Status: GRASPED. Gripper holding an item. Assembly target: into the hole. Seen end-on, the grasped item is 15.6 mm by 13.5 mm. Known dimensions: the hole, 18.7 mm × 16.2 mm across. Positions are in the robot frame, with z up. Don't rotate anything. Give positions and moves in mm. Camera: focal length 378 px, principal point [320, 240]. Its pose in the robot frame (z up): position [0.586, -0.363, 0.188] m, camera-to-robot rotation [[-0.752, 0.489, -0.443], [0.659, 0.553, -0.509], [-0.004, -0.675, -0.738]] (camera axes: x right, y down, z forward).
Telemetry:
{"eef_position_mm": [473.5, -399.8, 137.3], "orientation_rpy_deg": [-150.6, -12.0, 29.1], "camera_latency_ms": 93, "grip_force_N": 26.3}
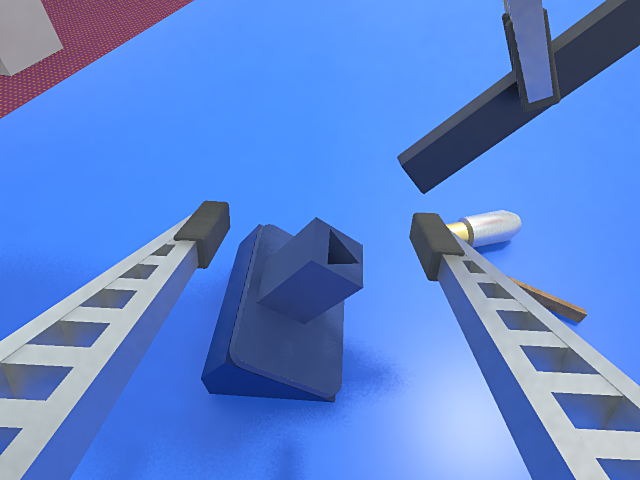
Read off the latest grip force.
26.3 N
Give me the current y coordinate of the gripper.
-399.8 mm
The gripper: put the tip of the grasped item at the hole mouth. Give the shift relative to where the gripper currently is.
[12.5, -15.1, -41.1]
